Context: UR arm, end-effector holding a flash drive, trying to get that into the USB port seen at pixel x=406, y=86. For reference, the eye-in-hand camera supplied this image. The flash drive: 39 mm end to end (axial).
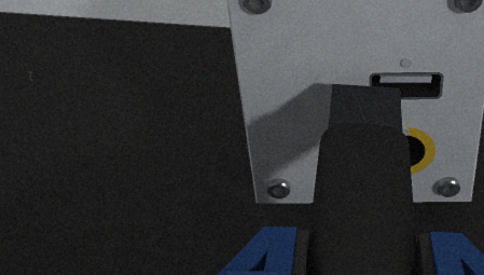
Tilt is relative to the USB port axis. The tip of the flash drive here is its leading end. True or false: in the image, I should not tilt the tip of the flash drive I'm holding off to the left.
False
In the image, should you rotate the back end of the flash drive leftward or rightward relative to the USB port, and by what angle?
Rightward, 2°
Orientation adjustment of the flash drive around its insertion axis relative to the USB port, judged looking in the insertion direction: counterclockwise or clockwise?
counterclockwise
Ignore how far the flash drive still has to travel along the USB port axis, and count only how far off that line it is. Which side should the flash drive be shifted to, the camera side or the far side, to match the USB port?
The far side, 1.8 mm.
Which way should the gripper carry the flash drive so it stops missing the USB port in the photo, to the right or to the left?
It should carry it to the right.
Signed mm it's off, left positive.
7.5 mm
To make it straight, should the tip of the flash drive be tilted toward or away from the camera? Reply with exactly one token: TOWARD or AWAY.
AWAY
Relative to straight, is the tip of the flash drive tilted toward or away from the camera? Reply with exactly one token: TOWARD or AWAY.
TOWARD
